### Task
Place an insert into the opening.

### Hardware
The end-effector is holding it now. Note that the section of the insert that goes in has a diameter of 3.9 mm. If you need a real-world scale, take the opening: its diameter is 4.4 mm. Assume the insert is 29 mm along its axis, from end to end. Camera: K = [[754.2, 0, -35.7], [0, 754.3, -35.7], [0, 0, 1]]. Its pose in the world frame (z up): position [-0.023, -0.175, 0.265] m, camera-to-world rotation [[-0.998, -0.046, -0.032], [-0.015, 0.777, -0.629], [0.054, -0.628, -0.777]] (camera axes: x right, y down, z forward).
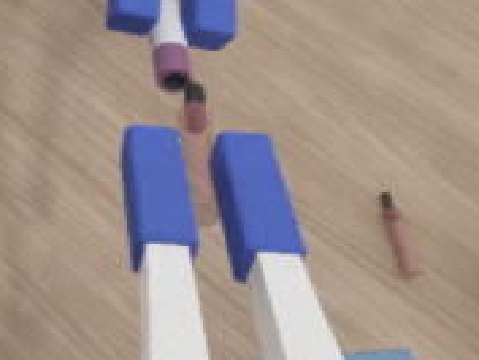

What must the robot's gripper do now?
Tilt the insert's back end 7° to the right, pivoting on its tip. Move the insert 3.3 mm to the left and 1.6 mm toward the viewer. Then slide it straight in.
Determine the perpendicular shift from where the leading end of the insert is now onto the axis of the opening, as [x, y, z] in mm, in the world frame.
[3.6, -0.4, 0.2]
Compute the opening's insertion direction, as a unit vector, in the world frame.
[-0.08, -0.96, -0.26]
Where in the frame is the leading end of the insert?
(194, 89)
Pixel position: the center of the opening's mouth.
(174, 81)
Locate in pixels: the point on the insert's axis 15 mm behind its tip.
(196, 149)
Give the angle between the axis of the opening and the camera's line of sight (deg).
45
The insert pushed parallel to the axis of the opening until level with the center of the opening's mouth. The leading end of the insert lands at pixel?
(193, 84)
